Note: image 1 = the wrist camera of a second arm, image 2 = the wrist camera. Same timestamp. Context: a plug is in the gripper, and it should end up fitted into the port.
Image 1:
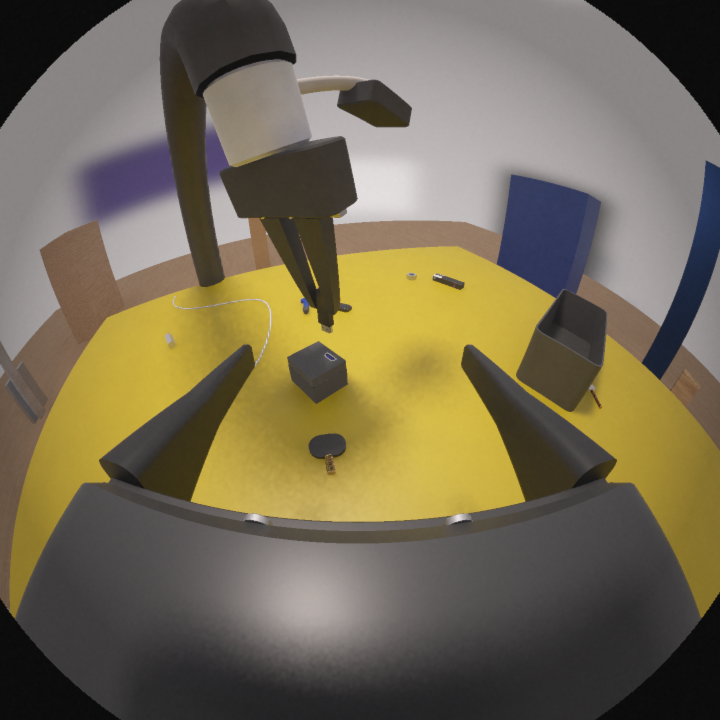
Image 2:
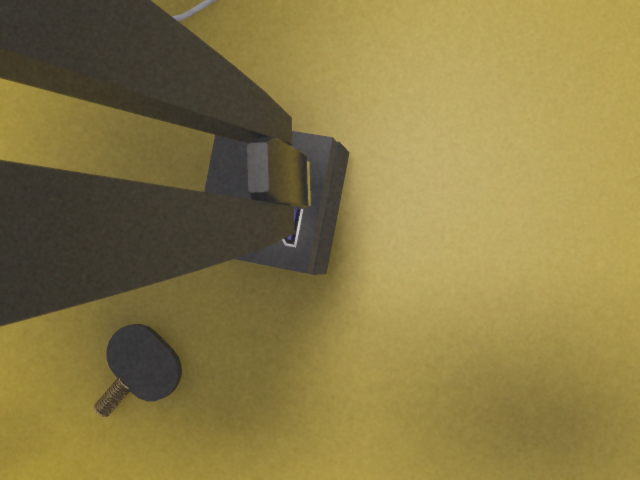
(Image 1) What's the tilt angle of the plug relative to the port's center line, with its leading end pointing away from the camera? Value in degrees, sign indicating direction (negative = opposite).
2

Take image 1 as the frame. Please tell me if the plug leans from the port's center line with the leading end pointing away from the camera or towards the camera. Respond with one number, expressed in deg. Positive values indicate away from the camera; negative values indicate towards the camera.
2

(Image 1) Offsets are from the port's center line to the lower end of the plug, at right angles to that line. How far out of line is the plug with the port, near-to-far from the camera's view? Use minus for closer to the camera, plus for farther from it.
+14.6 mm

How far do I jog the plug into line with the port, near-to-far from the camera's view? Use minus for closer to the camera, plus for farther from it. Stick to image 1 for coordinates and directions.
-14.6 mm

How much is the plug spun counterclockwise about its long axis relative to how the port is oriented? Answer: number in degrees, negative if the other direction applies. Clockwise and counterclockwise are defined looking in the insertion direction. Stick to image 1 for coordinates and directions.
12

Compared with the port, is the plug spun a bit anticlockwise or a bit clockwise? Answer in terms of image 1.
anticlockwise

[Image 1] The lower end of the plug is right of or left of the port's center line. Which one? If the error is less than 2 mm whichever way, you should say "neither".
neither

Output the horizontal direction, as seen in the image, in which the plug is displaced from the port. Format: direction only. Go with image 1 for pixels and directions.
left
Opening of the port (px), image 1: [329, 357]
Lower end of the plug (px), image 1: [326, 330]
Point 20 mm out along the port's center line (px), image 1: [328, 341]
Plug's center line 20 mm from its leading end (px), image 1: [325, 314]
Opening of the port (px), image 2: [291, 223]
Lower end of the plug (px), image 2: [303, 184]
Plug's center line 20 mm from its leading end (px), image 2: [287, 178]
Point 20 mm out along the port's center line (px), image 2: [277, 220]
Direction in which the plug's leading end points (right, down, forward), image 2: [0.20, 0.01, 0.98]
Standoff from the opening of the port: 23.9 mm
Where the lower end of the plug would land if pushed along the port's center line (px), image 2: [318, 192]
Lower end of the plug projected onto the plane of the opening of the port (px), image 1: [328, 348]
